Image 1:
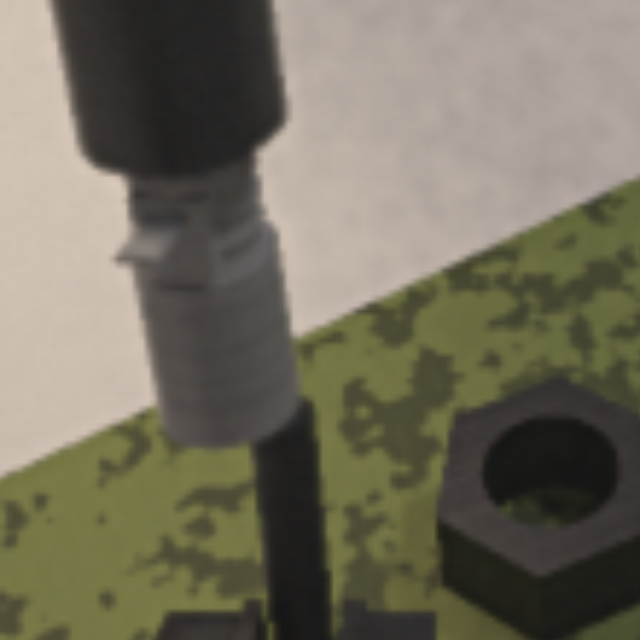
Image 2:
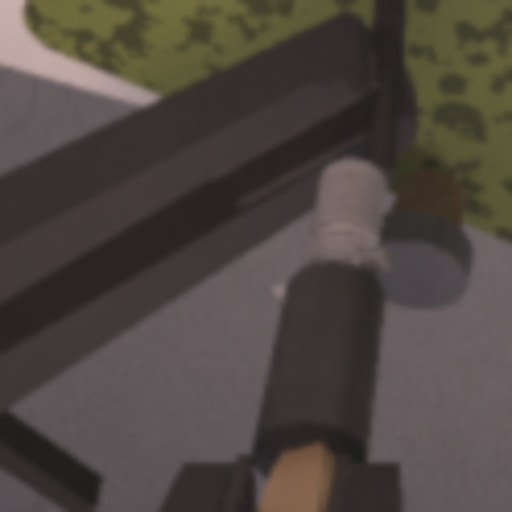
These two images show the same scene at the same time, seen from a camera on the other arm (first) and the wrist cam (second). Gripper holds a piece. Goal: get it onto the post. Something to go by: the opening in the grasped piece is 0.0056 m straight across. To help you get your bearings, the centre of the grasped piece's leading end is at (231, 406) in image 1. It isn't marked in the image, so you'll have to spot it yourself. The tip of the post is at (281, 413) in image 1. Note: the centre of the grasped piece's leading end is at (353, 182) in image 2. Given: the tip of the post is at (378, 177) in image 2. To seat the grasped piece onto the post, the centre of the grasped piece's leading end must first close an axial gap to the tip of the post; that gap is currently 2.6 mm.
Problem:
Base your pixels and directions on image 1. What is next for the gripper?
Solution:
Tilt the piece's tail end 2.4° to the right, pivoting on its leading end. Shift the piece 3.6 mm to the right and 1.7 mm further from the camera. Then slide it straight on.
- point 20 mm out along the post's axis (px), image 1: (258, 183)
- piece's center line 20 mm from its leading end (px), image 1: (192, 172)
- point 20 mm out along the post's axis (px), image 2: (372, 270)
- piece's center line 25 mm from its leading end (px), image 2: (334, 303)
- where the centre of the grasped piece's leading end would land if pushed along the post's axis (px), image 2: (354, 171)
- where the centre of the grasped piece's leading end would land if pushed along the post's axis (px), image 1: (234, 435)
